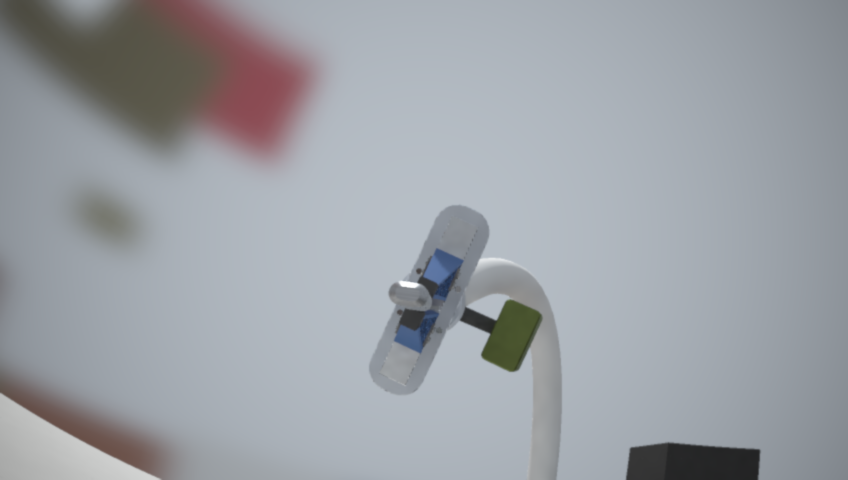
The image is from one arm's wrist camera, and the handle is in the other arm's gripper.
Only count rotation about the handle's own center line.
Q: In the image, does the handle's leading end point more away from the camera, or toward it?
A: Toward

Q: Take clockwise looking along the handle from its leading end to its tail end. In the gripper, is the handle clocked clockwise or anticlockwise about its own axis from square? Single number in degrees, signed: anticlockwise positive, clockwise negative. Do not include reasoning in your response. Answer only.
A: 17
